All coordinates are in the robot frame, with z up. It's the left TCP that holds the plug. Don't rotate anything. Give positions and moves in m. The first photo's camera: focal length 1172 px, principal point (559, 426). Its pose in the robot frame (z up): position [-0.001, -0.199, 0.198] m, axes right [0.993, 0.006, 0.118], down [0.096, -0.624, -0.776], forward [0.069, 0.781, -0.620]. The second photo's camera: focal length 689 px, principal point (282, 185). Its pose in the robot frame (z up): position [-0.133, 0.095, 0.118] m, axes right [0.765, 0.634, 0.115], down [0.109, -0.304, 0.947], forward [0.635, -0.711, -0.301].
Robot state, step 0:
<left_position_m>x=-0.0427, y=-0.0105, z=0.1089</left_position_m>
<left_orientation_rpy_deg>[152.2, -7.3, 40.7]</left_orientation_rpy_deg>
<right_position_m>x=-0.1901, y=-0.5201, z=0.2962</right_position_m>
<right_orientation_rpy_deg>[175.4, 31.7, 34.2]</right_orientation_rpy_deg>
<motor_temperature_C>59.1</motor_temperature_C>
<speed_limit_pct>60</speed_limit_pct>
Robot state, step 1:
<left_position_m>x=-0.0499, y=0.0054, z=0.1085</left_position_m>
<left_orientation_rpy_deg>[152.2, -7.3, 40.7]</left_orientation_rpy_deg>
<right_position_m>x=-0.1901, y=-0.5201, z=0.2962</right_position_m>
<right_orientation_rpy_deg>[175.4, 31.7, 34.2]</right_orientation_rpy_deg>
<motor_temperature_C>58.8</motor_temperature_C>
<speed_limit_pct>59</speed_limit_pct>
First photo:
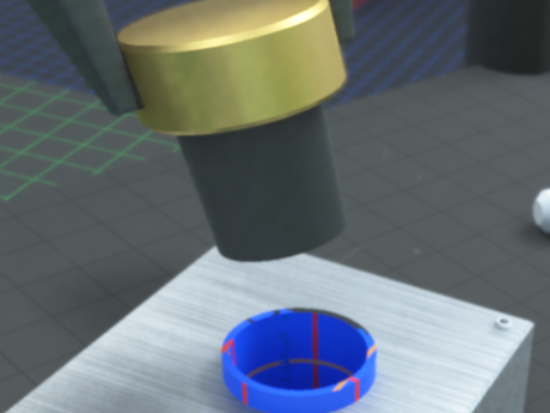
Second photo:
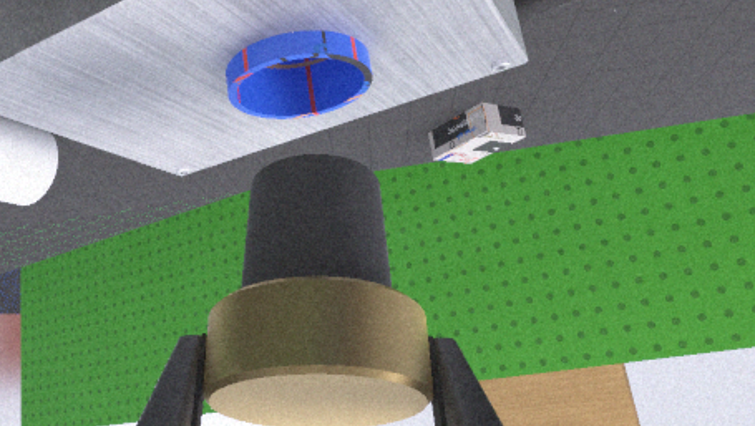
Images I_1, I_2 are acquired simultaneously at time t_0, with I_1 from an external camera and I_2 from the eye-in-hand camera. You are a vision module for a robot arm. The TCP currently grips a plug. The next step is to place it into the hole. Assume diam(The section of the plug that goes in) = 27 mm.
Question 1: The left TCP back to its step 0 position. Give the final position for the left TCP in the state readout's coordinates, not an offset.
x=-0.0427, y=-0.0105, z=0.1089

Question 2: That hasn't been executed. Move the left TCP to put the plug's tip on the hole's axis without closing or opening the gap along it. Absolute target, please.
x=-0.0463, y=0.0015, z=0.1085
